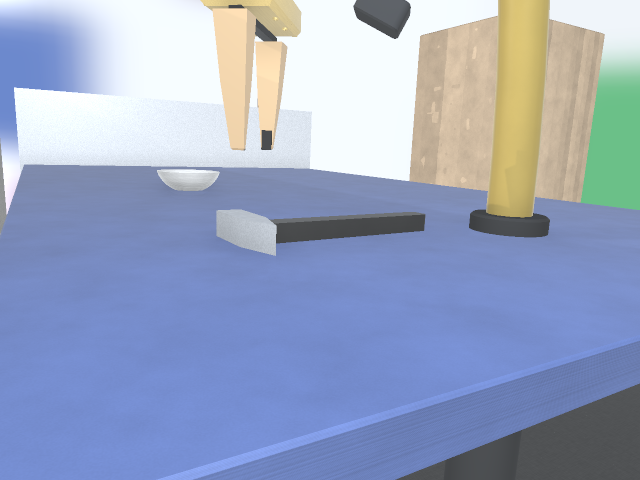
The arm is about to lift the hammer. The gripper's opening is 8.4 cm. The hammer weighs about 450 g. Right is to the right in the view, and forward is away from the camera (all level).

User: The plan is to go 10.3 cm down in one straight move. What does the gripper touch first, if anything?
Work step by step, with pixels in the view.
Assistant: Path of the gripper's tip: (254, 150) to (252, 261)
Height above the table: 8.5 cm to -1.8 cm
After 8.7 cm, a finger hits the table at (243, 254).
Answer: The table
